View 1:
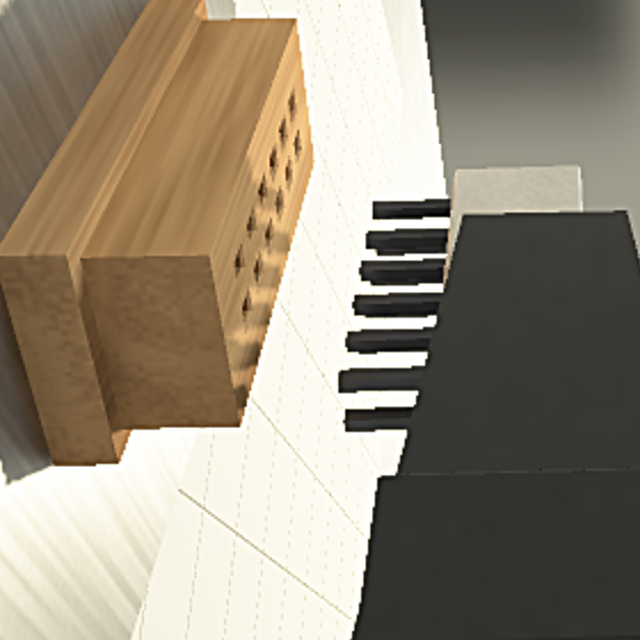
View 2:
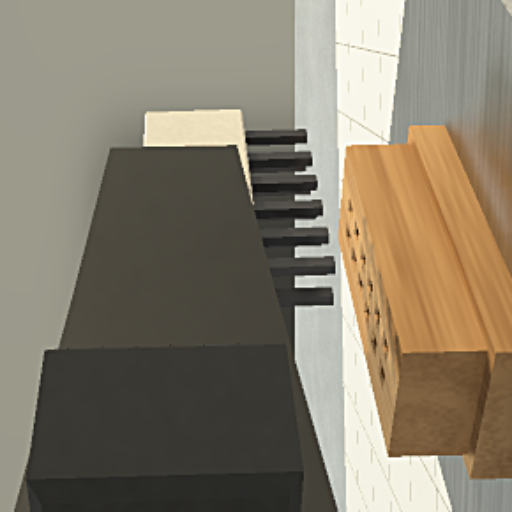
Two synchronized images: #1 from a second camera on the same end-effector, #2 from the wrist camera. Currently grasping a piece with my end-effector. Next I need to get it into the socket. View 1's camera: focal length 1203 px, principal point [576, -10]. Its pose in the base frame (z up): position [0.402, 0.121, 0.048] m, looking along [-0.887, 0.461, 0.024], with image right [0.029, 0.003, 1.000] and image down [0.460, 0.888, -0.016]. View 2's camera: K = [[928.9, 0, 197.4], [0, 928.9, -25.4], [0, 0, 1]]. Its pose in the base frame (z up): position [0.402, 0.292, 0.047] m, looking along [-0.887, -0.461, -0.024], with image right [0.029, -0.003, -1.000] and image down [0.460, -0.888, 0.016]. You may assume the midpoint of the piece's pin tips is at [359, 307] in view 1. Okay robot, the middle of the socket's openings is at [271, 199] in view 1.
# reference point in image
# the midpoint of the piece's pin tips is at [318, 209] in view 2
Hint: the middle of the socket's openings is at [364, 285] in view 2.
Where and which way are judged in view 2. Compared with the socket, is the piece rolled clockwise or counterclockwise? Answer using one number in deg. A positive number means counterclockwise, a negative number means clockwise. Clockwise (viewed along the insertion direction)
0

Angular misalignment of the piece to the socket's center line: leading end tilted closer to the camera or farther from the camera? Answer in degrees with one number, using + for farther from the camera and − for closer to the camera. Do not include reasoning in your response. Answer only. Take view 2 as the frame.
-1

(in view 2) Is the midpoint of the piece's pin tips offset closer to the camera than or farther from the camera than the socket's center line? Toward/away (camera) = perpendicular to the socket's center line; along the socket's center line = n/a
closer

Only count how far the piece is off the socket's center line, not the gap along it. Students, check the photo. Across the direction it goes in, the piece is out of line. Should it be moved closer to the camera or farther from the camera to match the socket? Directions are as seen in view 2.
Farther
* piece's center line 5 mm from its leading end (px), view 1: [408, 305]
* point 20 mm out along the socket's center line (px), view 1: [476, 195]
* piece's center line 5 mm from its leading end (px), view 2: [281, 211]
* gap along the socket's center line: 7.3 mm
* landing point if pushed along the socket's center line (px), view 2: [372, 208]
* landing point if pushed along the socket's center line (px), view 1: [288, 308]
